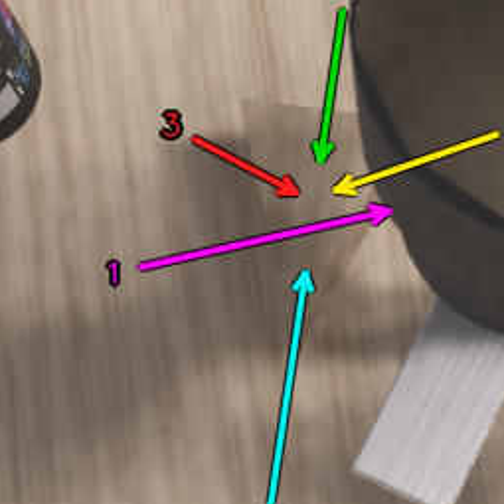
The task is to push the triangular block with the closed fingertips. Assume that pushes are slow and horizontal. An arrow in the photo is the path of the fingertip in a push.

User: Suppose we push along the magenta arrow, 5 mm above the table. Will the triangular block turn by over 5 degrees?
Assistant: Yes
